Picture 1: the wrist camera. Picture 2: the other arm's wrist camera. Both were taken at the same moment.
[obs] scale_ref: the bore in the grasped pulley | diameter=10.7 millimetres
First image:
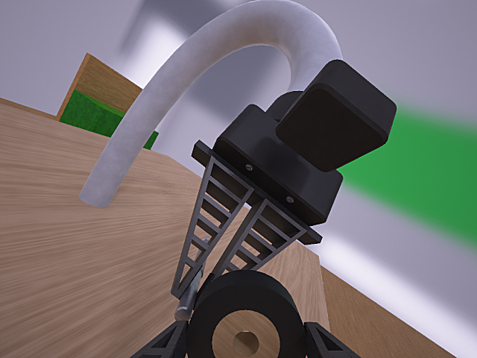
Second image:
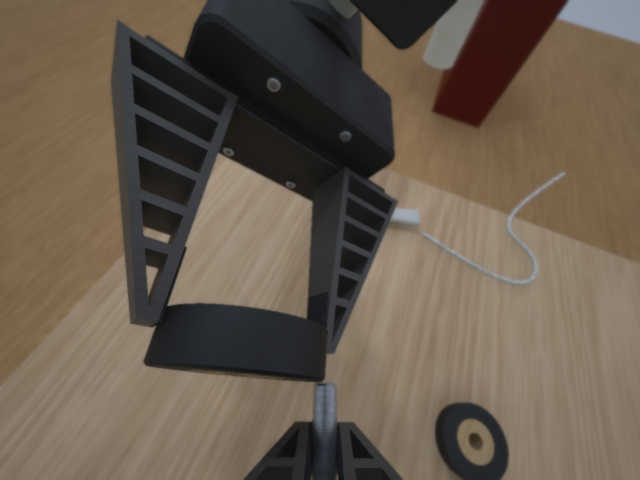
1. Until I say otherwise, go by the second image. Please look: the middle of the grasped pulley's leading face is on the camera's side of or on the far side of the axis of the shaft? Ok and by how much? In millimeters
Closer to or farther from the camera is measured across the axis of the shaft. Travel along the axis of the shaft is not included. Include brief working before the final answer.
The second image: leading end at (238, 374), shaft at (325, 382)
The first image: leading end at (245, 320), shaft at (182, 316)
Let g be the gap along the axis, d the offset away from the second image's camera, and s the offset to the right in the second image
s ≈ -26.6 mm
In the second image it looks 1.5 mm out along the axis: 1.0 g + 0.07 d + 0.01 s = 1.5
In the first image it looks -5.0 mm out along the axis: 0.54 g + 0.82 d - 0.19 s = -5.0
Solving: g = 2.8 mm, d = -14.1 mm
Final answer: Camera's side, 14.1 mm
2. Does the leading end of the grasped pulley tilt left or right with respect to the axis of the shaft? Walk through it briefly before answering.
Leading end at (238, 374)
10 mm back along its center line: (245, 338)
If it were straight, that would be at (243, 337)
The difference has a component of 2.2 px right
At about 3.39 px/mm, that's 2.2 / 3.39 = 0.6 mm
Its back end leans asin(0.6 / 10) = 3° that way, so its leading end points left
Final answer: Left
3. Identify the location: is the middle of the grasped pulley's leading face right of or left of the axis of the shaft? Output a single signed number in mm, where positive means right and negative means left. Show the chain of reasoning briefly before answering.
Leading end at (238, 374), shaft at (325, 382)
Gap along the axis ≈ 2.6 mm
Pushed straight on, it lands at (237, 385)
Its miss has a component of 86.8 px left
Scale that way ≈ 3.26 px/mm
Offset = 86.8 / 3.26 = 26.6 mm
Final answer: -26.6
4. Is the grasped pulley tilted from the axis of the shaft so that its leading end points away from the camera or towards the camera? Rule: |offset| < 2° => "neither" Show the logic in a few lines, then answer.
If it were straight, the grasped pulley would be seen about 87° from end-on
It's seen about 91° from end-on
Its back end leans 91 - 87 = 4° away from the camera, so its leading end points towards the camera
Final answer: Towards
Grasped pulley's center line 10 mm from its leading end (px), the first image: (245, 336)
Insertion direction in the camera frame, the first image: [-0.06, 0.03, 1.00]
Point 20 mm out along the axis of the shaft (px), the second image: (326, 321)
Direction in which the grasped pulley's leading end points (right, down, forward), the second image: [-0.08, 0.88, -0.47]
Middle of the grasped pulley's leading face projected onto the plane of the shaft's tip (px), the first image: (245, 317)
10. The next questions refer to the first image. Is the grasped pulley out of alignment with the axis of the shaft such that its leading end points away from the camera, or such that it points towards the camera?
Towards
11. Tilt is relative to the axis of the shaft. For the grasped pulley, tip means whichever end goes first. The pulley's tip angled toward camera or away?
toward
